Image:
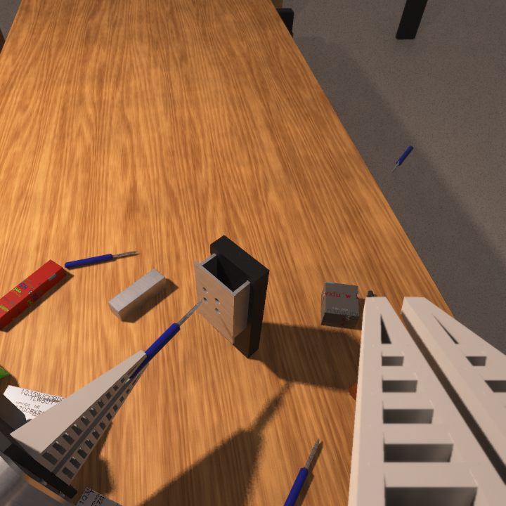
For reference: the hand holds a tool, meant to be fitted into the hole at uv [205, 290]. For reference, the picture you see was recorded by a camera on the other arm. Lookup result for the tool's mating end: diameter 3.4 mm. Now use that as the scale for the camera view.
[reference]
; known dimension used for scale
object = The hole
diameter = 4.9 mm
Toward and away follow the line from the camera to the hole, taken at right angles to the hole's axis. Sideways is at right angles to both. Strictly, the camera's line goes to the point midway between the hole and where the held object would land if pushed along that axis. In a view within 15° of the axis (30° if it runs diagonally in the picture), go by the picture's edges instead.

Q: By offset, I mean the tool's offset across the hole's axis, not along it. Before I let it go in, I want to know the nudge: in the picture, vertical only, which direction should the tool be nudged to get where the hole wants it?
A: Up
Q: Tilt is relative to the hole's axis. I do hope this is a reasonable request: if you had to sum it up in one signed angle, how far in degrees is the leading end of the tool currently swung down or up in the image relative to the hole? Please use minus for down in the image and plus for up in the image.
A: +7°
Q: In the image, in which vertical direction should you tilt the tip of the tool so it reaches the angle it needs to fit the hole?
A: Down
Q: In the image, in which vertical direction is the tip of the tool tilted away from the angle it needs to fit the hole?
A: Up
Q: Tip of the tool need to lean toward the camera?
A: Yes
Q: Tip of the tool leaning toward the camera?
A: No
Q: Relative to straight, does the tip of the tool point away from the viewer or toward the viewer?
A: away
